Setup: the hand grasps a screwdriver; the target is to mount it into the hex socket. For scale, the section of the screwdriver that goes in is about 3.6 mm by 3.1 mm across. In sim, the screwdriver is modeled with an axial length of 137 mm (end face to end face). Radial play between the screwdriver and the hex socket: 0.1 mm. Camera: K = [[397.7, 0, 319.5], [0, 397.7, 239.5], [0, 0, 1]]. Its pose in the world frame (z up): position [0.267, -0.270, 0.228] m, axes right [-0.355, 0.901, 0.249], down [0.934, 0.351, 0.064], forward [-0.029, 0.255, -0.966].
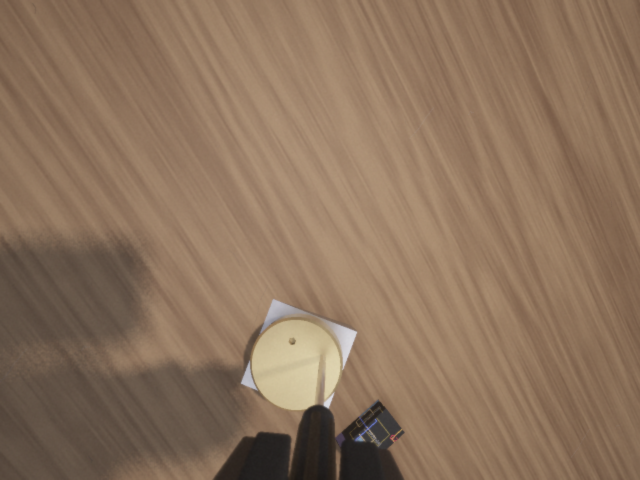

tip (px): (322, 358)
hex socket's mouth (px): (292, 341)
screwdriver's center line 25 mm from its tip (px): (321, 371)
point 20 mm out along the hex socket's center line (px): (287, 349)
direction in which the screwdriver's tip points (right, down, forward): [0.03, 0.05, 1.00]

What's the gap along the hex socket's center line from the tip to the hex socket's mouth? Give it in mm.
Hard to tell from nearly end-on: about 0 to 10 mm. A look from the side would settle it.
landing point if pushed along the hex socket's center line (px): (323, 357)
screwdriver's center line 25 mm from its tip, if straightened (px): (320, 371)

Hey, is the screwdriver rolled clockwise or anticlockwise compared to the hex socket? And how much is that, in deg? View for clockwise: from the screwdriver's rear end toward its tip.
Unclear from this view: probably between 10 degrees anticlockwise and 46 degrees anticlockwise. I'd look again from closer, or from another side.

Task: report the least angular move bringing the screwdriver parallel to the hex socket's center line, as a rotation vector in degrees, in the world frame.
[1, 0, 0]

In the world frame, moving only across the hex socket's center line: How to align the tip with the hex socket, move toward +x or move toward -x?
-x

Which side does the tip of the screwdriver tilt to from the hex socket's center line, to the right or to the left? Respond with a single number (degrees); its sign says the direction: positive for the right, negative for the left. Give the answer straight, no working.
-1

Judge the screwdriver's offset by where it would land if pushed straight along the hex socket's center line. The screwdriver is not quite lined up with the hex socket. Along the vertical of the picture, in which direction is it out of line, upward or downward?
Downward

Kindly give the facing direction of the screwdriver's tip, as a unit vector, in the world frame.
[0.00, 0.30, -0.96]

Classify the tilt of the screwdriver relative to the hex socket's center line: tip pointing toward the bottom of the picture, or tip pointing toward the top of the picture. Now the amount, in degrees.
0 degrees

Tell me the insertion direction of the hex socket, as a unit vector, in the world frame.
[0.00, 0.32, -0.95]
